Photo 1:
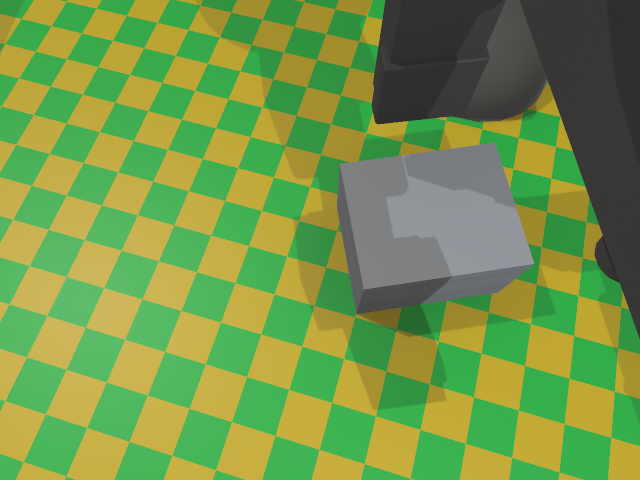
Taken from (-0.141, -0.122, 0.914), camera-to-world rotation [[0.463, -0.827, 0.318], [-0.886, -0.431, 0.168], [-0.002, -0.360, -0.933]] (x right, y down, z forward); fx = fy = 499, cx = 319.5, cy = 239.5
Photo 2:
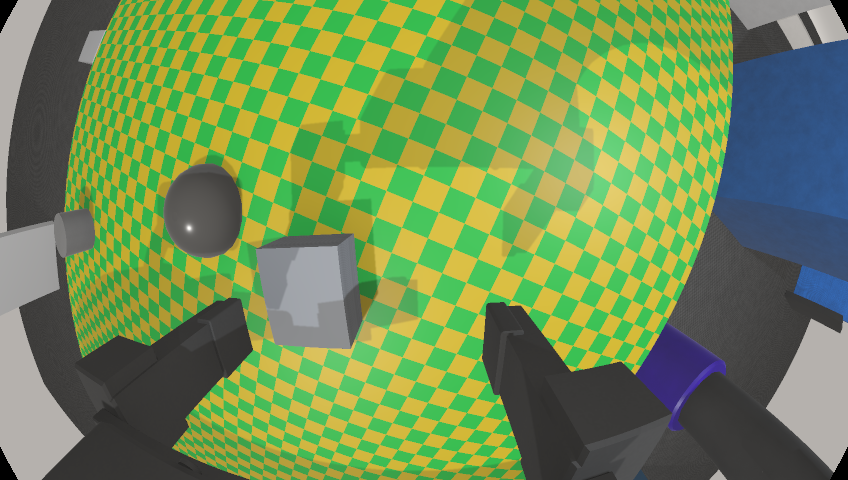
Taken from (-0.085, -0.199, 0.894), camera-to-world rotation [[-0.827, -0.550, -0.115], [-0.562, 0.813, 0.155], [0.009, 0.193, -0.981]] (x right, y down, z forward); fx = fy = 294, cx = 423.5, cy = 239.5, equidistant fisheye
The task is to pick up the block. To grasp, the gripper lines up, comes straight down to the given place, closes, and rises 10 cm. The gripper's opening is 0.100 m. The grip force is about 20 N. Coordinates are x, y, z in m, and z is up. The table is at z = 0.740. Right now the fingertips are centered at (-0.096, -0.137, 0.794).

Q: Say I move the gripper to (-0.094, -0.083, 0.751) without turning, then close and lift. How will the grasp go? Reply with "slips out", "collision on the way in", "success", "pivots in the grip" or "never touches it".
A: never touches it

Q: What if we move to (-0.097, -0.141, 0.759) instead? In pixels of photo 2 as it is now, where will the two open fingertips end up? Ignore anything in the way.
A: (285, 292) and (478, 293)

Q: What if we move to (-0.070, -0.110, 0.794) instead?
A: (195, 330) and (391, 350)
